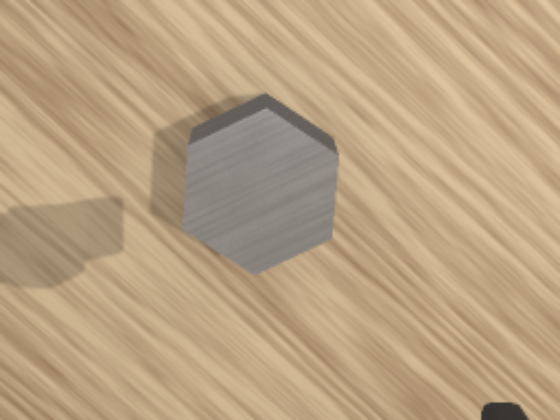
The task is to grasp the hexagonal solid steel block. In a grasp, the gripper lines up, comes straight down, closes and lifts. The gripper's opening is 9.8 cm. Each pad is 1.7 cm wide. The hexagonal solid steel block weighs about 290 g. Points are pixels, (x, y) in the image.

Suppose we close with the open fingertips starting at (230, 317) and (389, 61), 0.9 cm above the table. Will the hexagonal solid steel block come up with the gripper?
Yes
